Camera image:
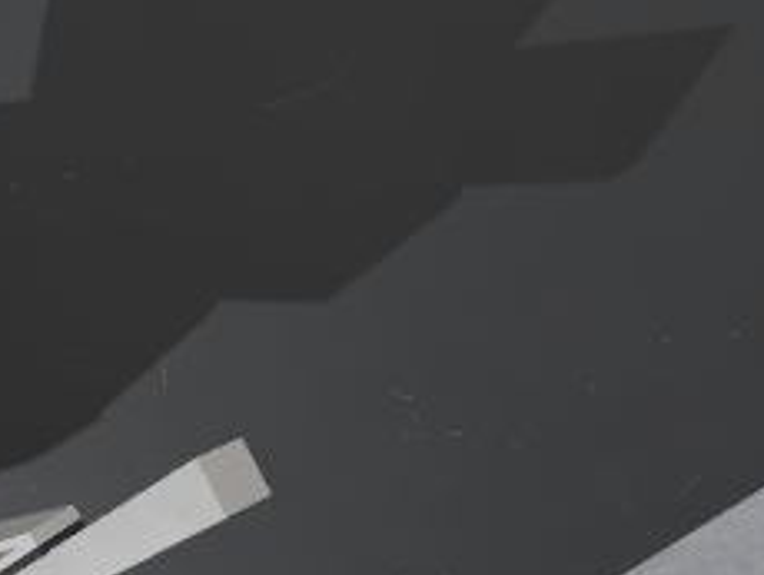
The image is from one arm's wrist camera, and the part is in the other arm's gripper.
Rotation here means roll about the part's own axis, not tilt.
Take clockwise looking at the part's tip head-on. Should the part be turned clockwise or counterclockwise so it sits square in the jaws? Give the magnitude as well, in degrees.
8 deg counterclockwise
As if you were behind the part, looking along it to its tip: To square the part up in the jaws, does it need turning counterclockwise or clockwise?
clockwise
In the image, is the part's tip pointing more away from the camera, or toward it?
toward
